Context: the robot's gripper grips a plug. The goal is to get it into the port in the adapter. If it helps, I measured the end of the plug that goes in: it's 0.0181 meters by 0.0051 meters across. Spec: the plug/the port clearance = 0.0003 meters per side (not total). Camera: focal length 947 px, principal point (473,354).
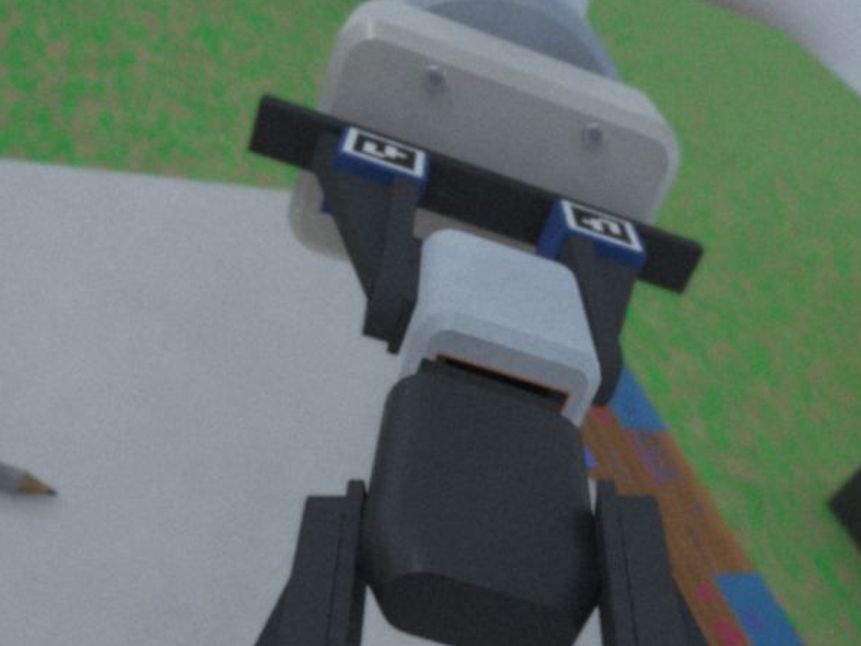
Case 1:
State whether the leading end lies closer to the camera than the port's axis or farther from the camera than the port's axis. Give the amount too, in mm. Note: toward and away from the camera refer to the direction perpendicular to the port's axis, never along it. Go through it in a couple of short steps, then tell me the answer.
Leading end at (484,395), port at (497,391)
Gap along the axis ≈ 8.9 mm
Pushed straight in, it lands at (482,360)
Its miss has a component of 31.6 px closer to the camera
Scale that way ≈ 6.52 px/mm
Offset = 31.6 / 6.52 = 4.8 mm
So: closer, 4.8 mm
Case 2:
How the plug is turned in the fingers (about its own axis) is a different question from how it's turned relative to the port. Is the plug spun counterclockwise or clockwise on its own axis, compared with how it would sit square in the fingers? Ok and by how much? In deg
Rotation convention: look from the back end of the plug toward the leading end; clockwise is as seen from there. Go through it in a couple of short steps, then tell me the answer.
Across its leading end, its midline runs from (415,372) to (552,417)
Square in the fingers, that would run from (411,394) to (558,396)
So it's rolled about 21° clockwise
So: clockwise, 21°
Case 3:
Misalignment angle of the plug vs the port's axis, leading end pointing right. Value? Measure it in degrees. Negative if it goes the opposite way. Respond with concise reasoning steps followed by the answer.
Leading end at (484,395)
30 mm back along its center line: (480,566)
If it were straight, that would be at (493,557)
The difference has a component of 13.4 px left
At about 10.44 px/mm, that's 13.4 / 10.44 = 1.3 mm
Its back end leans asin(1.3 / 30) = 2° that way, so its leading end points right
So: 2
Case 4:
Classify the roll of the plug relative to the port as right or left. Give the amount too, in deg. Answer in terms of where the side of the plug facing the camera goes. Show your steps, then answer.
Across its leading end, its midline runs from (415,372) to (552,417)
Matched to the port, that would run from (415,373) to (552,416)
So it's rolled about 1° right
So: right, 1°
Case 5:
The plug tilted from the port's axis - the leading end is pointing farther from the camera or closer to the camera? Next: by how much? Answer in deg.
closer, 2°
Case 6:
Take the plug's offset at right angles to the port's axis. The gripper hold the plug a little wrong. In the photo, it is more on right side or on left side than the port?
Left side
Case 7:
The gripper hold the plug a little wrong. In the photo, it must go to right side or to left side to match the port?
Right side
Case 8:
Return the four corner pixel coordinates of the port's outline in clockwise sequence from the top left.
(437,353), (569,393), (553,427), (423,388)
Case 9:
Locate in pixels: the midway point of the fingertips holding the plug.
(481,506)
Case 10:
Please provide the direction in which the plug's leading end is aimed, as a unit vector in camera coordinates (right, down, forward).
[0.02, -0.51, 0.86]
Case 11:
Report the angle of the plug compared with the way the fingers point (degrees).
12°
